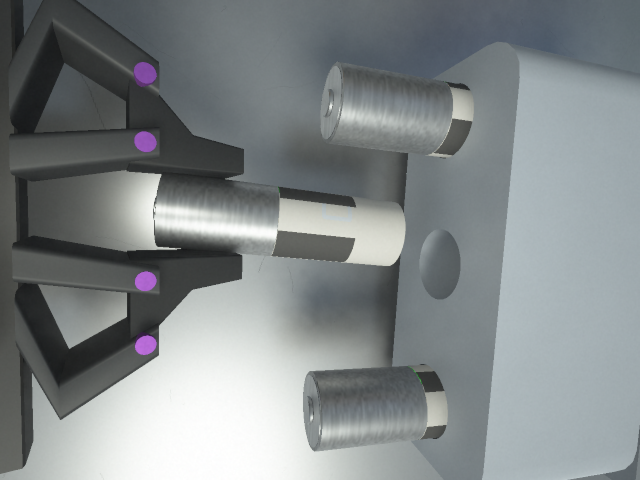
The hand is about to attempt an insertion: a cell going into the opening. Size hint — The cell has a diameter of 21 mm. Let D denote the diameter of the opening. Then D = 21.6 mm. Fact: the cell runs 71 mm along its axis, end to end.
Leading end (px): [390, 234]
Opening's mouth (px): [438, 264]
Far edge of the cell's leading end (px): [377, 234]
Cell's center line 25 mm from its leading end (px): [316, 226]
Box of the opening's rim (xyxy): [419, 229, 460, 299]
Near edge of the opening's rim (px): [460, 266]
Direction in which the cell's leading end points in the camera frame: [0.96, 0.10, 0.26]
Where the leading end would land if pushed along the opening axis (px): [420, 235]
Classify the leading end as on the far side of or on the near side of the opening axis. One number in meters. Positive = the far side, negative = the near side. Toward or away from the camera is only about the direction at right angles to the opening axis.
0.0107
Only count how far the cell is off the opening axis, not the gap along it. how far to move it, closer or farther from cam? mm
closer, 10.7 mm
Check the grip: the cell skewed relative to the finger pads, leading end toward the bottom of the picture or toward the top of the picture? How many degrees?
5° down
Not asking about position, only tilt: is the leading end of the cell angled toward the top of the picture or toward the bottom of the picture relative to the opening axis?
Down
